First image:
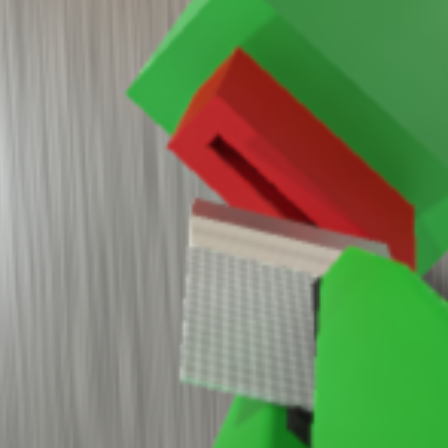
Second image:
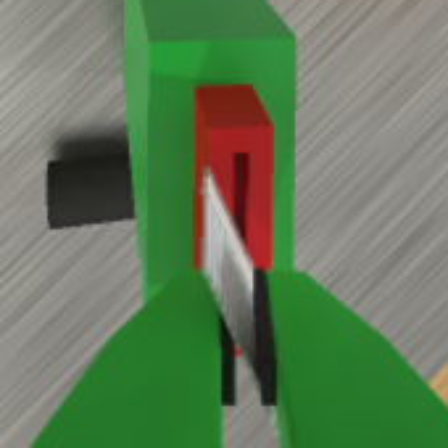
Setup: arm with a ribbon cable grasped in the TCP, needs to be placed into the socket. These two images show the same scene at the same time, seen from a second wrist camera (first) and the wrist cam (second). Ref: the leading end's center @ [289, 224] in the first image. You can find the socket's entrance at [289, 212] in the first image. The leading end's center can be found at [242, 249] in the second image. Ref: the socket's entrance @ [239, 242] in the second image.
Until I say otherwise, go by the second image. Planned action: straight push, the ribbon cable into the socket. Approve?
No. Swing the ribbon cable's tail end 5.4 degrees to the right and 9.7 degrees away from the viewer, pivoting on its leading end. Turn it 25.4 degrees clockwise, as seen from its tail end. Then slide it straight in.
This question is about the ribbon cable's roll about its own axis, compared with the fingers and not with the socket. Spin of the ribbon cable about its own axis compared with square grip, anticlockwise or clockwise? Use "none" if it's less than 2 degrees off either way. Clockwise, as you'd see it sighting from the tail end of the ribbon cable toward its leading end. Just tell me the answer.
anticlockwise
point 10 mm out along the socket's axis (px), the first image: [279, 260]
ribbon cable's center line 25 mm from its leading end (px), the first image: [308, 368]
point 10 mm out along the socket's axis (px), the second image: [253, 285]
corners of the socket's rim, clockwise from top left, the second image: [233, 154], [248, 153], [245, 329], [231, 330]
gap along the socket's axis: 2.3 mm
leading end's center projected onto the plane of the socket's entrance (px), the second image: [239, 239]
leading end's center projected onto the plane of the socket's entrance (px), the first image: [291, 214]
